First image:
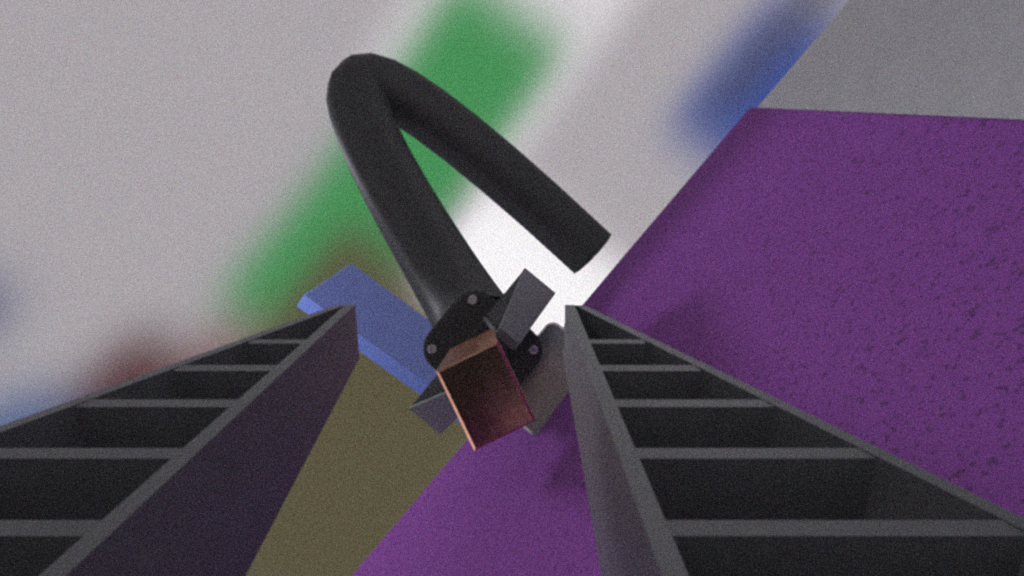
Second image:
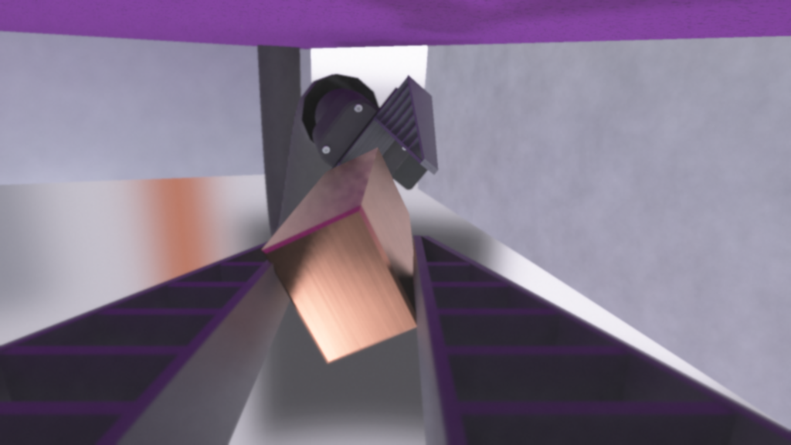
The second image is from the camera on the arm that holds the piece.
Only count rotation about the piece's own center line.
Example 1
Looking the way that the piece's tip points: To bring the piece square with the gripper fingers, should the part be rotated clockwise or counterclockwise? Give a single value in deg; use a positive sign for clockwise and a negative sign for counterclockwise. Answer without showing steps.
25
